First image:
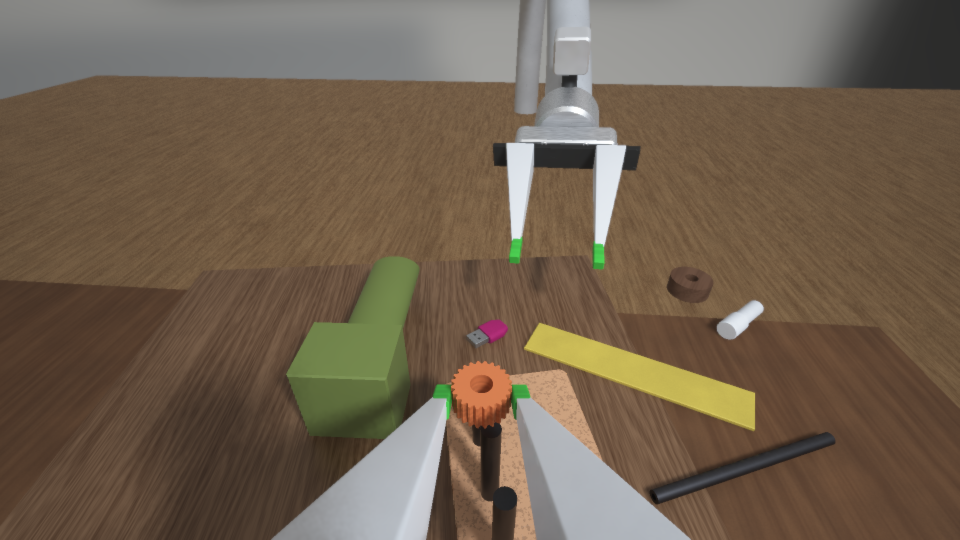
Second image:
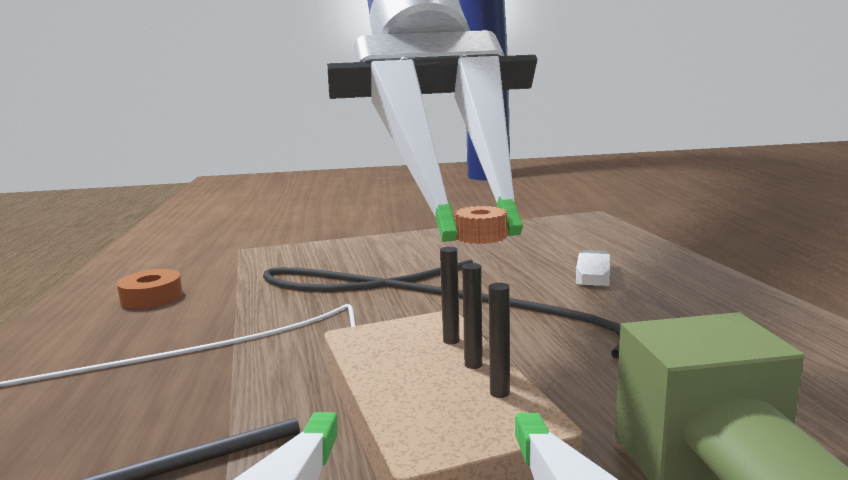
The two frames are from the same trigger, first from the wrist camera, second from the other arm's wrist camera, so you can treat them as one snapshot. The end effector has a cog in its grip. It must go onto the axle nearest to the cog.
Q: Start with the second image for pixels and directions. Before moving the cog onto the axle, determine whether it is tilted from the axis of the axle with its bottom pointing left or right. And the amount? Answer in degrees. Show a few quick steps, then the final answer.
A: Bottom at [480, 236]
10 mm back along its center line: [480, 215]
If it were straight, that would be at [480, 215]
The difference has a component of 0.0 px right
At about 2.22 px/mm, that's 0.0 / 2.22 = 0.0 mm
Its tail end leans asin(0.0 / 10) = 0° that way
=> 0°
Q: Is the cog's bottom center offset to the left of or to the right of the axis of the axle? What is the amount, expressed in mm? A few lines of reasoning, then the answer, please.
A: Bottom at [480, 236], axle at [471, 266]
Gap along the axis ≈ 14.4 mm
Pushed straight on, it lands at [481, 266]
Its miss has a component of 9.7 px right
Scale that way ≈ 2.16 px/mm
Offset = 9.7 / 2.16 = 4.5 mm
=> 4.5 mm right
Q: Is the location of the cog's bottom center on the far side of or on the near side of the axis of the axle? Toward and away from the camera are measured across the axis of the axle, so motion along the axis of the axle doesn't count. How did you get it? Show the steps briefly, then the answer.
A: The second image: bottom at [480, 236], axle at [471, 266]
The first image: bottom at [481, 402], axle at [491, 428]
Let g be the gap along the axis, d the offset away from the second image's camera, and s the offset to the right in the second image
s ≈ 4.5 mm
In the second image it looks 13.3 mm out along the axis: 0.95 g + 0.32 d = 13.3
In the first image it looks 9.8 mm out along the axis: 0.57 g - 0.8 d + 0.17 s = 9.8
Solving: g = 14.4 mm, d = -1.1 mm
=> Near side
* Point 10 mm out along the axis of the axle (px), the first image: [491, 413]
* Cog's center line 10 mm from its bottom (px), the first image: [481, 386]
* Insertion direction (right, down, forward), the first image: [0.00, 0.82, 0.57]
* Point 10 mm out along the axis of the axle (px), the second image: [471, 245]
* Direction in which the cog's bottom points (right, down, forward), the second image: [0.04, 0.96, 0.28]
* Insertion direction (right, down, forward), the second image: [0.04, 0.96, 0.28]
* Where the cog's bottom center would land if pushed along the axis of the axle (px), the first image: [481, 424]
